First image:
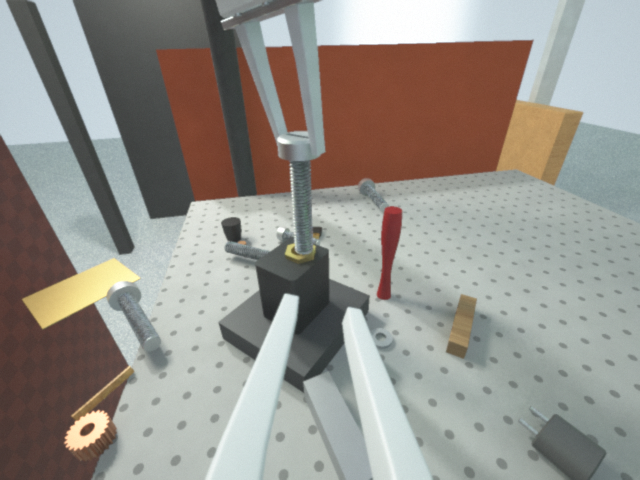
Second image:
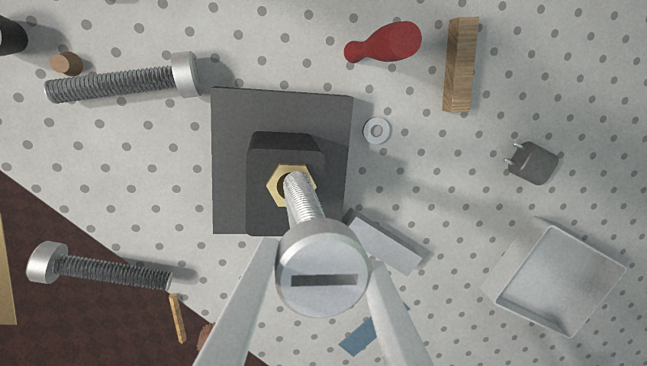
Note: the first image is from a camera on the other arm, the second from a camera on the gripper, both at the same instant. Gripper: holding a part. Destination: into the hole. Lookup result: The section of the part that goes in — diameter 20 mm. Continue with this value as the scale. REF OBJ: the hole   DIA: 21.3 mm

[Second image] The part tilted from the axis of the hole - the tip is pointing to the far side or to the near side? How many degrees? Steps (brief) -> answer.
If it were straight, the part would be seen about 18° from end-on
It's seen about 19° from end-on
Its back end leans 19 - 18 = 1° to the far side, so its tip points to the near side
So: near side, 1°
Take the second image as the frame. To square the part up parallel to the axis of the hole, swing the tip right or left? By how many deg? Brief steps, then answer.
Tip at (296, 183)
50 mm back along its center line: (304, 210)
If it were straight, that would be at (303, 210)
The difference has a component of 1.2 px right
At about 1.74 px/mm, that's 1.2 / 1.74 = 0.7 mm
Its back end leans asin(0.7 / 50) = 1° that way, so its tip points left
So: right, 1°
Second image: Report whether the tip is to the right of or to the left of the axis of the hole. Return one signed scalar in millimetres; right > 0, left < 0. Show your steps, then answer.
Tip at (296, 183), hole at (291, 186)
Gap along the axis ≈ 0.3 mm
Pushed straight in, it lands at (296, 183)
Its miss has a component of 5.6 px right
Scale that way ≈ 1.41 px/mm
Offset = 5.6 / 1.41 = 4.0 mm
So: +4.0
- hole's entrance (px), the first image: (300, 250)
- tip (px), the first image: (304, 249)
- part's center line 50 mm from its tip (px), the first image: (302, 208)
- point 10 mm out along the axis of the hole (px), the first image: (300, 242)
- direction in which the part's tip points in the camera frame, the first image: [0.01, 0.84, 0.54]
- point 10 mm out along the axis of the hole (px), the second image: (292, 191)
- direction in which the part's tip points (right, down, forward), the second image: [-0.15, -0.29, 0.94]
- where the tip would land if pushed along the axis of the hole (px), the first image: (304, 250)
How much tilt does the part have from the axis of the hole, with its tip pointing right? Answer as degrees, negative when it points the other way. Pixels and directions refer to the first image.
-1
